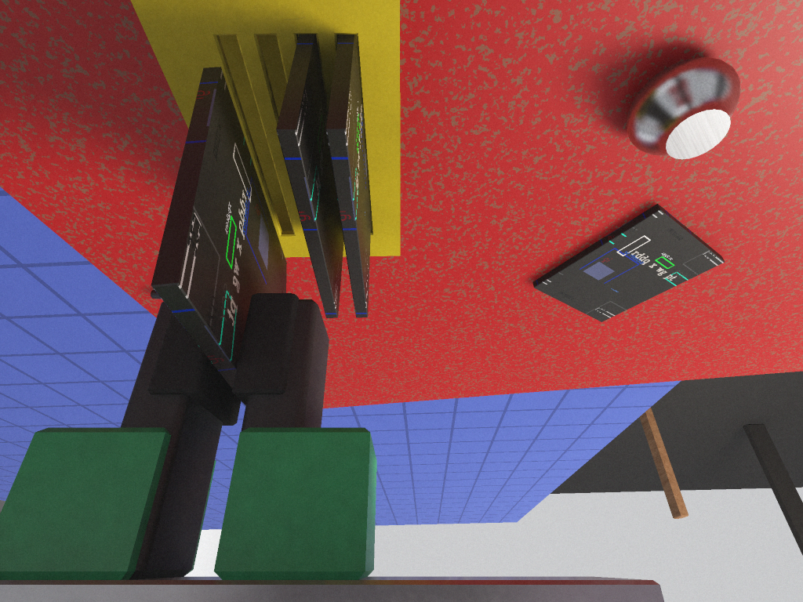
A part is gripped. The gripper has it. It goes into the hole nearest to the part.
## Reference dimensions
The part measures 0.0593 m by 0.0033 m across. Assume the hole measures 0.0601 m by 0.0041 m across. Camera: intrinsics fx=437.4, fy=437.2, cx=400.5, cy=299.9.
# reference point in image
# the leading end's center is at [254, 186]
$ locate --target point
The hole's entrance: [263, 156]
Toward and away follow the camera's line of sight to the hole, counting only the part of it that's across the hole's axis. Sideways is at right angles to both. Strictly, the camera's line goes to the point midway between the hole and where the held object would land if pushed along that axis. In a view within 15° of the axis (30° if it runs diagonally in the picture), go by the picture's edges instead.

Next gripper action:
Swing the part's back end 6 deg left and 3 deg away from the camera, pivoting on its leading end. Then slide it straight in.
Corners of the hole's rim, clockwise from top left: [215, 36], [235, 36], [293, 235], [281, 235]
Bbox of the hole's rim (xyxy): [215, 36, 293, 235]
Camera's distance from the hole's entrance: 12.7 cm

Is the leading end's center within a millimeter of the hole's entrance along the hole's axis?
No
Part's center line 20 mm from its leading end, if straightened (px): [238, 247]
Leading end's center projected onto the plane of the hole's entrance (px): [262, 157]
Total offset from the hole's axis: 0.3 mm
